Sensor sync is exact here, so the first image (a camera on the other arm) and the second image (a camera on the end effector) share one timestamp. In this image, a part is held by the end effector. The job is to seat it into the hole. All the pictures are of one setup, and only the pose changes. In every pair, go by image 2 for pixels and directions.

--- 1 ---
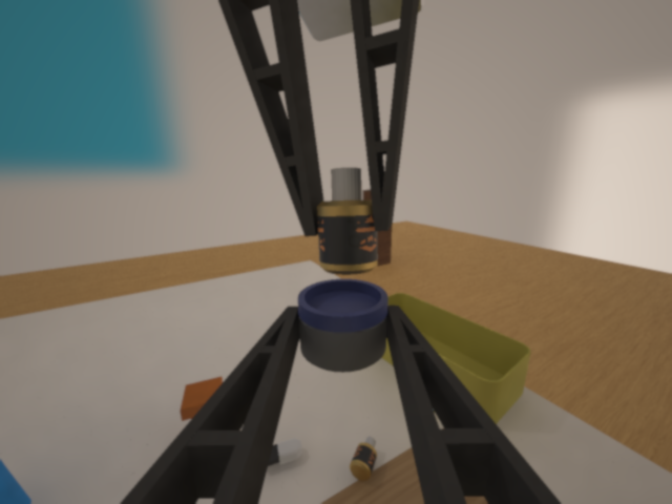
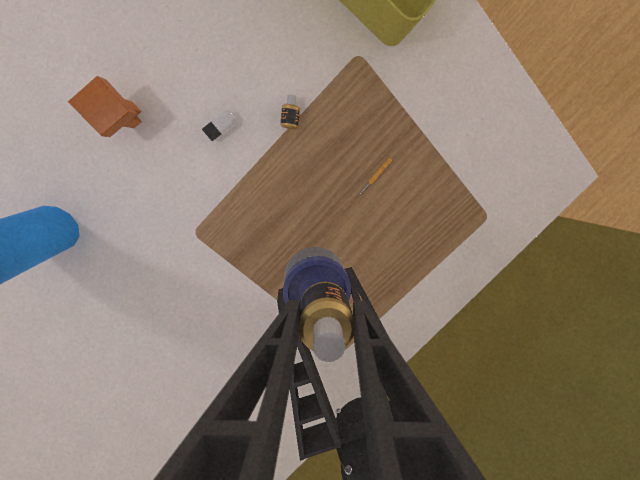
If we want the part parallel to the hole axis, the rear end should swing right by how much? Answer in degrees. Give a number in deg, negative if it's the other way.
2
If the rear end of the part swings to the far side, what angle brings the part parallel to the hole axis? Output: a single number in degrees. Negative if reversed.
6
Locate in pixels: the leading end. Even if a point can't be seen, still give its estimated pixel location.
(324, 302)
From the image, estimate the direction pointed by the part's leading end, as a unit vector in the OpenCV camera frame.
[-0.07, -0.16, 0.98]

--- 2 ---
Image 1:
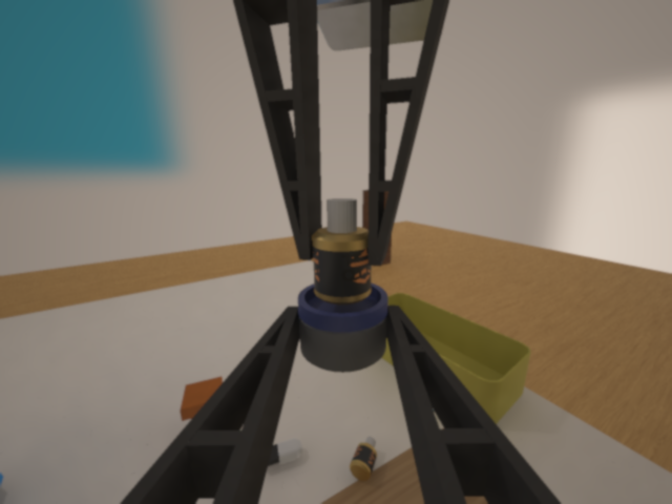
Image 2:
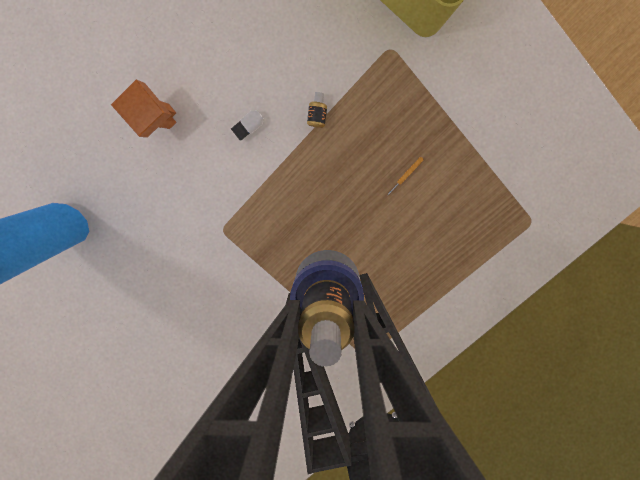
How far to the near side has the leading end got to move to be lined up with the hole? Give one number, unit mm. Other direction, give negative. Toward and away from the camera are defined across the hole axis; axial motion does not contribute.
0.0
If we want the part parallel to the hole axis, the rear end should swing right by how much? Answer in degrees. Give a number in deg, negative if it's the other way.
0
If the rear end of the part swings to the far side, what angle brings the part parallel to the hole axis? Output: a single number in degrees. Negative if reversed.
0
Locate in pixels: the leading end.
(327, 299)
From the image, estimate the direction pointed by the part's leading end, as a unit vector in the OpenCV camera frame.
[0.00, -0.26, 0.96]

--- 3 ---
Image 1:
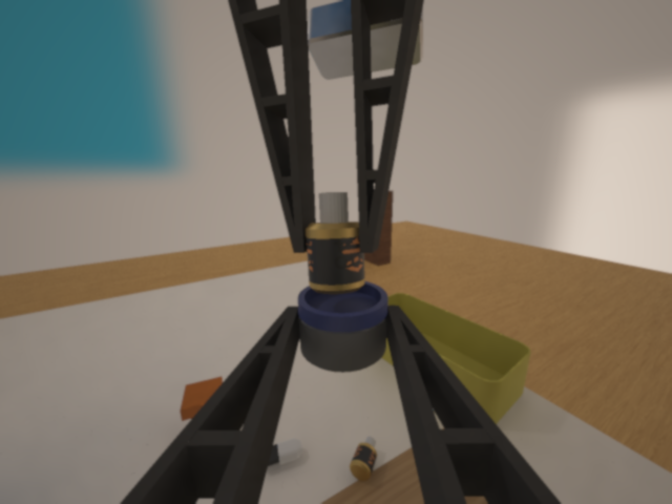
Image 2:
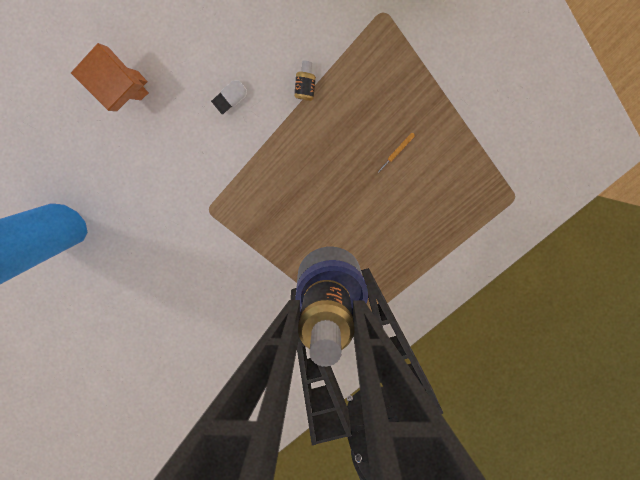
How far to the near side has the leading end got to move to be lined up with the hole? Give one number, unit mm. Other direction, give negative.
-1.2
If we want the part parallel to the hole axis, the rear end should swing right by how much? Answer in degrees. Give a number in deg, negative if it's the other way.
3
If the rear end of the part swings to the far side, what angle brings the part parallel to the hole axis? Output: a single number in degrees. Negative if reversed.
7
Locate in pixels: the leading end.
(327, 299)
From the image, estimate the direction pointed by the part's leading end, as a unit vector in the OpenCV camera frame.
[0.00, -0.26, 0.96]

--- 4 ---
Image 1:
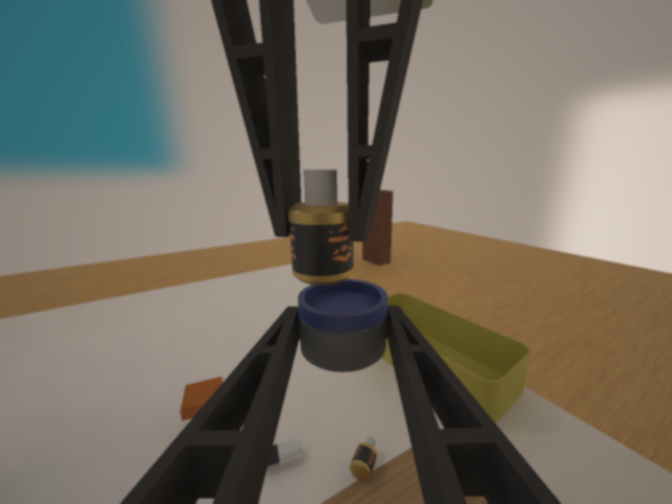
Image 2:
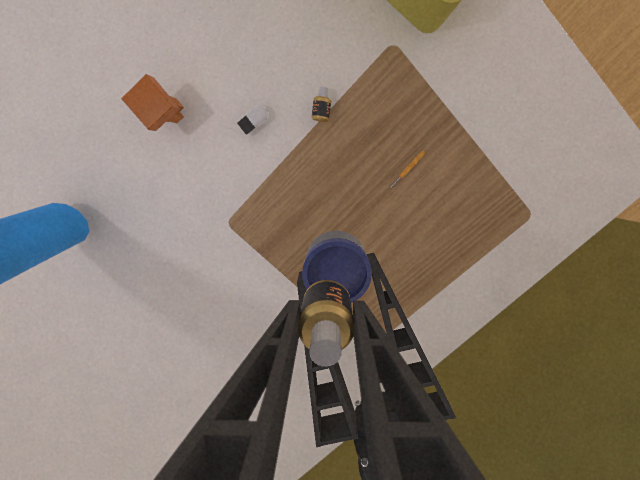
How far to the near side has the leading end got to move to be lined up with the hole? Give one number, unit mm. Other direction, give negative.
8.6
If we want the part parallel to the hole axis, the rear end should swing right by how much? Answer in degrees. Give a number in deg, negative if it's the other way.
0
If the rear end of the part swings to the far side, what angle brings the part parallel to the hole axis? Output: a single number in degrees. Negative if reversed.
0
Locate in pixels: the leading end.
(327, 299)
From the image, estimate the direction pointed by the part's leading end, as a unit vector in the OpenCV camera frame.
[0.00, -0.26, 0.96]

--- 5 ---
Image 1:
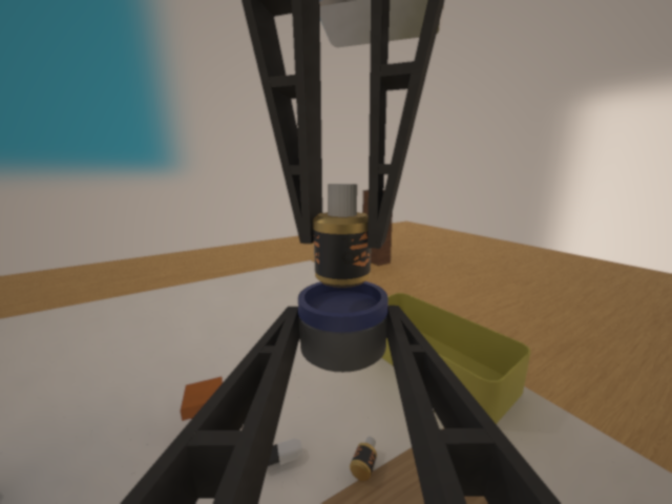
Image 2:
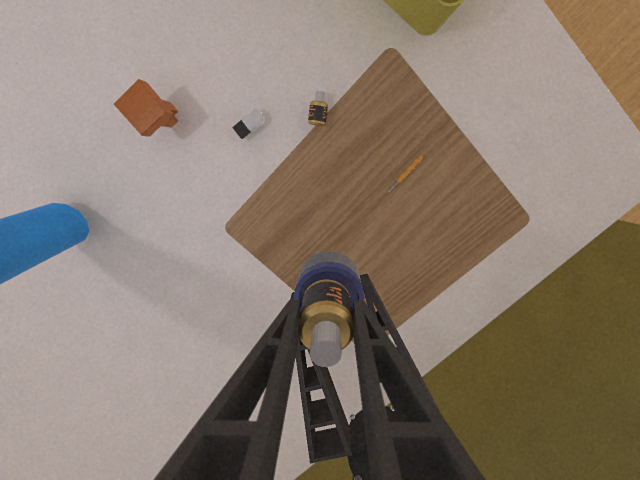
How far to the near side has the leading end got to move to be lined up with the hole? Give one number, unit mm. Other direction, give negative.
-3.5
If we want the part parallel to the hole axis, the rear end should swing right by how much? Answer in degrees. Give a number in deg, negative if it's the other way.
0
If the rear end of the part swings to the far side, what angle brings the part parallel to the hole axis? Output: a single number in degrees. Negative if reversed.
0
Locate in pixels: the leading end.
(326, 299)
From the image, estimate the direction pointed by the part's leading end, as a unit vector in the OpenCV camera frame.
[0.00, -0.28, 0.96]

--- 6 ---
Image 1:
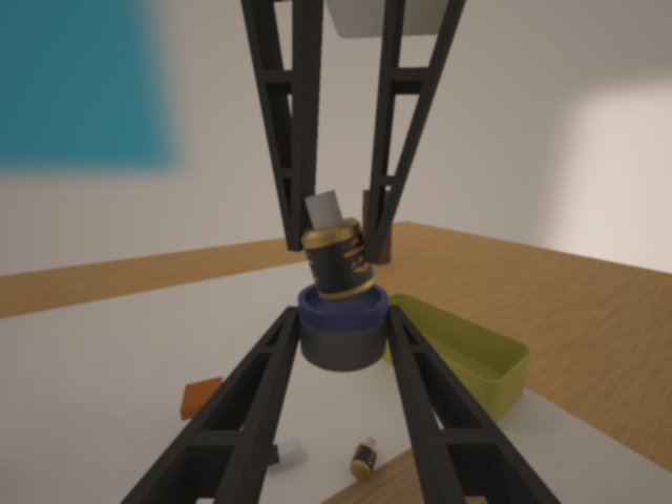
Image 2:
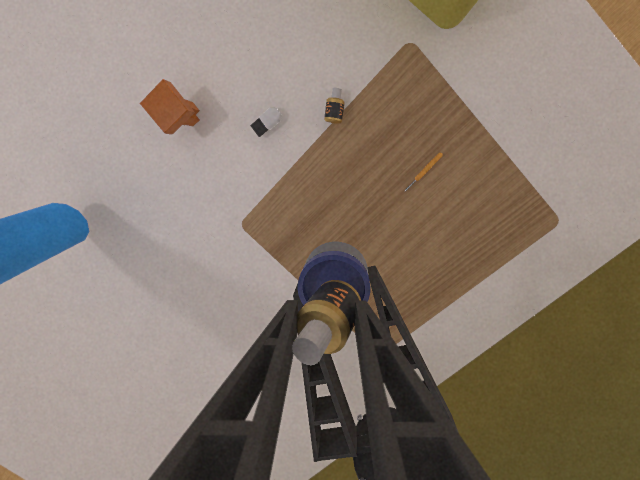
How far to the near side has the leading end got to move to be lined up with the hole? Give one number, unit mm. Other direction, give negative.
3.3
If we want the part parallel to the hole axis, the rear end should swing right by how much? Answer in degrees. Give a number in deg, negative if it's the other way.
16
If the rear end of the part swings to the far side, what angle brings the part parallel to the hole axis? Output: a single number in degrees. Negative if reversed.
-3
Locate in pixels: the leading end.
(339, 299)
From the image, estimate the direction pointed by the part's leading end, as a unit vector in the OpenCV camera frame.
[0.35, -0.27, 0.90]
